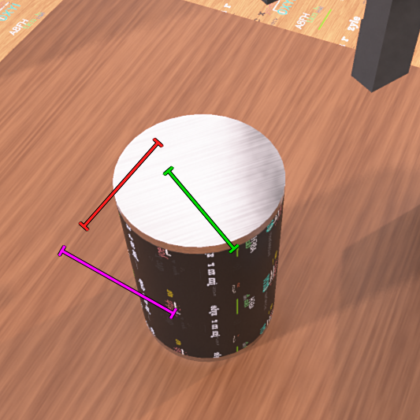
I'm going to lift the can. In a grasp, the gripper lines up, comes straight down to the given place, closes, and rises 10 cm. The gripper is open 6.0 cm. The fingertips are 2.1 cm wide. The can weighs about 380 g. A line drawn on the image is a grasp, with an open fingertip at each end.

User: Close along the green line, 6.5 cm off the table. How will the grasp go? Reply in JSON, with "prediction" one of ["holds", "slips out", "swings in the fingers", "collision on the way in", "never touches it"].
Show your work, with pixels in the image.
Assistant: Open fingertips: (168, 170) and (233, 248)
Way in: a finger hits the can at (253, 179).
Answer: {"prediction": "collision on the way in"}
